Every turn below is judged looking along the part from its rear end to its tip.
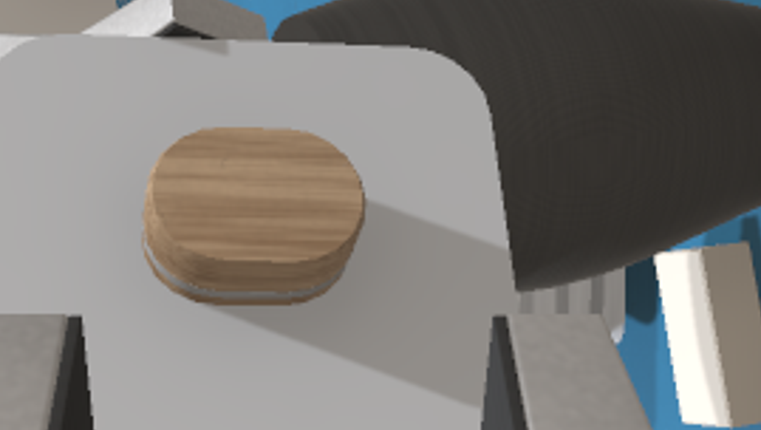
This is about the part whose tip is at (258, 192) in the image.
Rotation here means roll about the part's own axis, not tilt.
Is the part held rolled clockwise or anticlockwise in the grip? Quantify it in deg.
6 deg anticlockwise
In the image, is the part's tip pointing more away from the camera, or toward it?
Toward
